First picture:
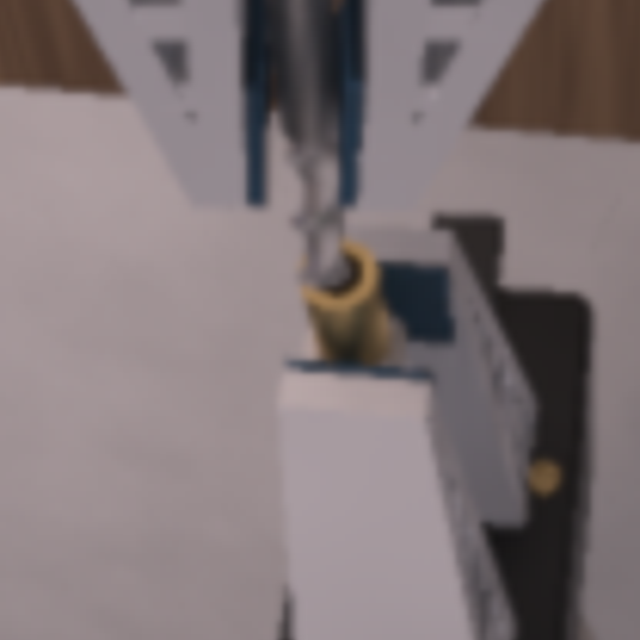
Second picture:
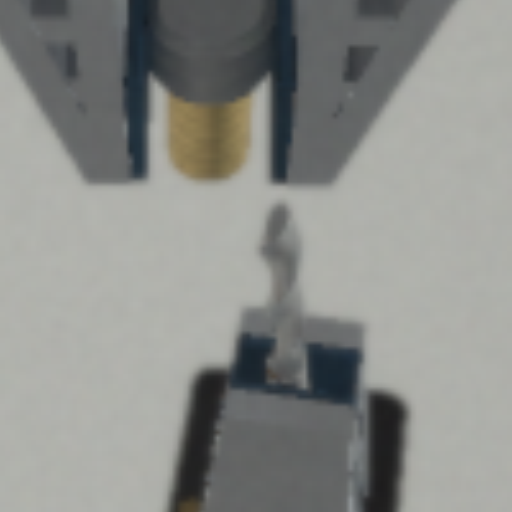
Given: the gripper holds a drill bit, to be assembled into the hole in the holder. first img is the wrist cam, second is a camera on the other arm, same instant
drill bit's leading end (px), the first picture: (321, 277)
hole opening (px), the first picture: (337, 273)
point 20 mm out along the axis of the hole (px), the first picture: (311, 168)
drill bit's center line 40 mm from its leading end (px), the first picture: (305, 62)
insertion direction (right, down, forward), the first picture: [0.23, 0.49, 0.84]
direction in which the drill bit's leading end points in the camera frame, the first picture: [0.14, 0.40, 0.91]
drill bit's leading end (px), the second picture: (277, 220)
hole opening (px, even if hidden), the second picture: (208, 147)
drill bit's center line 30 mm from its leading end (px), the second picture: (286, 361)
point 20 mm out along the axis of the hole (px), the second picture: (206, 241)
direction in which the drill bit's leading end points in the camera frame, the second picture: [-0.17, -0.57, -0.81]
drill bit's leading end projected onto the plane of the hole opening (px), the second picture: (283, 158)
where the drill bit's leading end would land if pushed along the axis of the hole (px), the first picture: (337, 338)
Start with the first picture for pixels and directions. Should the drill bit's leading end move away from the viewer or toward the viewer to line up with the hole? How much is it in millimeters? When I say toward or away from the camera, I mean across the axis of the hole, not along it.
away, 7.4 mm
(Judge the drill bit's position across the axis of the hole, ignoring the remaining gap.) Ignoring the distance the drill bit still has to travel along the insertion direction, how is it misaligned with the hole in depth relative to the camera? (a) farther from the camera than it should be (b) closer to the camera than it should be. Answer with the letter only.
b
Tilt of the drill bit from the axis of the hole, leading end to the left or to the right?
left
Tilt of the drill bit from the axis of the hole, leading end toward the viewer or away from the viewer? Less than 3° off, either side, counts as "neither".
away
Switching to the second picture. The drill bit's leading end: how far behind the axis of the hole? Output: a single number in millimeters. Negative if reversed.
-0.8
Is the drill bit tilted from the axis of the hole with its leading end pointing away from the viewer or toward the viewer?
away
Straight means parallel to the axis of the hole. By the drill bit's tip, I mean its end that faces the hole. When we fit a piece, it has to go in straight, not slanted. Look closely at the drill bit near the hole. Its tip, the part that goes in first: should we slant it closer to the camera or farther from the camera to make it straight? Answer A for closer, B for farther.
A
